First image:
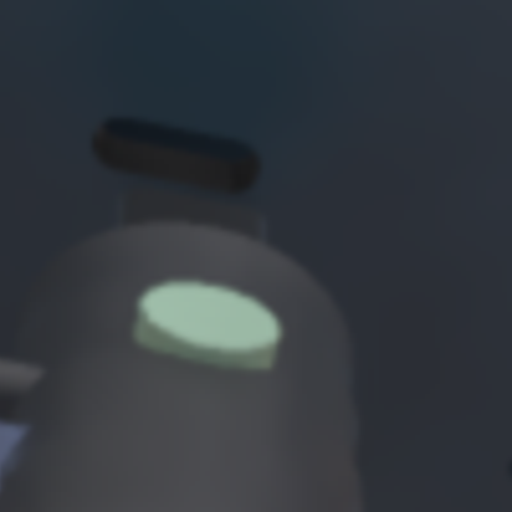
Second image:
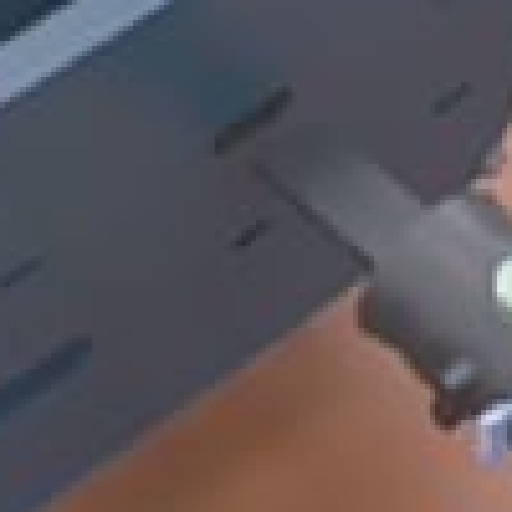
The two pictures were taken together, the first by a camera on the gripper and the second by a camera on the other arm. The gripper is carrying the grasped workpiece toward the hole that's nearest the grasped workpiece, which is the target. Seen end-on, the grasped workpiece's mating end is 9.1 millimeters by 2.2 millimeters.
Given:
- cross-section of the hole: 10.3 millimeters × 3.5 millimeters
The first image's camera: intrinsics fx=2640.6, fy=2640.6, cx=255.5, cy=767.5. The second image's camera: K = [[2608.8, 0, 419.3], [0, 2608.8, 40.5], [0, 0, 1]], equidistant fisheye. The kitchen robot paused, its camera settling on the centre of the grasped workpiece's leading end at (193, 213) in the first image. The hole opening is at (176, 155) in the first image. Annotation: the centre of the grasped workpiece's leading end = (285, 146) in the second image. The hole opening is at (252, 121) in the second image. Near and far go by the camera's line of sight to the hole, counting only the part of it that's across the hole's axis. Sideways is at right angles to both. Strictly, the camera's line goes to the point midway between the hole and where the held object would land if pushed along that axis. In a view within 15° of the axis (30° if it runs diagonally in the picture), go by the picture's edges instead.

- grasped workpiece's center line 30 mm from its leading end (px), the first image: (179, 443)
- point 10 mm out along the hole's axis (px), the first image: (171, 220)
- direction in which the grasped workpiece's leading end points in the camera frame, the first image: [0.00, -0.56, 0.83]
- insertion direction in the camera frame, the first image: [0.00, -0.56, 0.83]
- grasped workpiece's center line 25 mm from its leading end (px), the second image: (470, 296)
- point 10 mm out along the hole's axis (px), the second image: (324, 180)
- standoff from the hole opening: 2.9 mm
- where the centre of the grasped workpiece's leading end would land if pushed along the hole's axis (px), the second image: (264, 129)
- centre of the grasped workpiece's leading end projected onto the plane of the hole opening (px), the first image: (194, 194)
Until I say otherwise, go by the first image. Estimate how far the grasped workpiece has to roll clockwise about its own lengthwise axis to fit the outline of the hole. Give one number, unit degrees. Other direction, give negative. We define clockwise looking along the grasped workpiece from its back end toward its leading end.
0
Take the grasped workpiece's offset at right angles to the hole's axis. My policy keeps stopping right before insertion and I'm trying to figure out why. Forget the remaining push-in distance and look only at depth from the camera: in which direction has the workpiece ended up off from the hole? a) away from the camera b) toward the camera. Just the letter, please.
a
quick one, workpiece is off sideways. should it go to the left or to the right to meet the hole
to the left
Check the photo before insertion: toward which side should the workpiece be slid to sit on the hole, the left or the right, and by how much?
The left, 1.3 mm
